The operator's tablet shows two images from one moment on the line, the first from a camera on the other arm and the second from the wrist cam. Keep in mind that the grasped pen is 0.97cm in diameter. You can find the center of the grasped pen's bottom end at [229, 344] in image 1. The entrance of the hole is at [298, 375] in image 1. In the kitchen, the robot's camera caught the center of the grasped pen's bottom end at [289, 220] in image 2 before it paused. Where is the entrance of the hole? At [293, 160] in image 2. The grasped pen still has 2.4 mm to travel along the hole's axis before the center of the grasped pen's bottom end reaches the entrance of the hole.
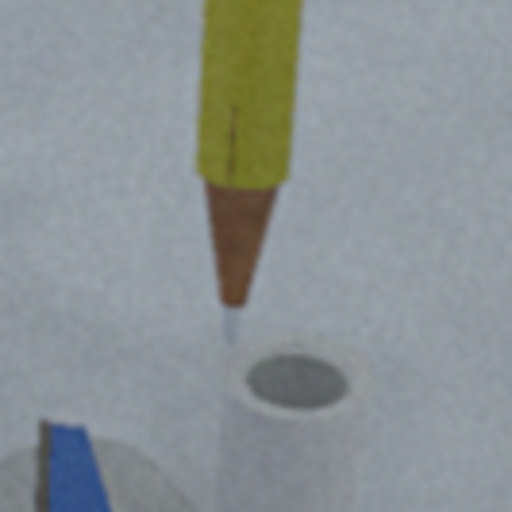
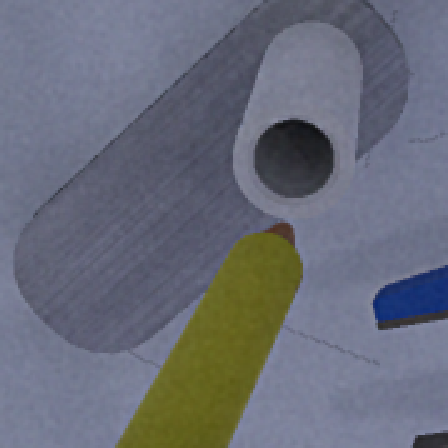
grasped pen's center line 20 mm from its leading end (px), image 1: [242, 168]
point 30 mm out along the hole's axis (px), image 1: [319, 116]
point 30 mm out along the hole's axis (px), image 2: [278, 231]
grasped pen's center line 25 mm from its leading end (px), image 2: [257, 283]
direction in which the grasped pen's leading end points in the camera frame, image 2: [0.18, -0.41, 0.89]
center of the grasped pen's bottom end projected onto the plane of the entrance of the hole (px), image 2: [290, 215]
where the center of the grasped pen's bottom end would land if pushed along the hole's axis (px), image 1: [228, 363]

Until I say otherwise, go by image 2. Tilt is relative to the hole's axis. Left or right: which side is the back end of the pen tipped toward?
Left

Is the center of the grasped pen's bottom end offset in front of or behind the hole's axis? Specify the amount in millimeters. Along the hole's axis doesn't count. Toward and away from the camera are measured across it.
7.6 mm behind

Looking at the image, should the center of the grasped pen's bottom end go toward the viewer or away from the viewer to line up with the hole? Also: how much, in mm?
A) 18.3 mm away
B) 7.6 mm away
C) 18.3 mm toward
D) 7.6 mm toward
D

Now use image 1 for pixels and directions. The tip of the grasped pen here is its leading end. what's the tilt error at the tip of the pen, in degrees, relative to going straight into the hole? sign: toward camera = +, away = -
+6°

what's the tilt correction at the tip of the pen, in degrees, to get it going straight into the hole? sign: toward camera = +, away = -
-6°
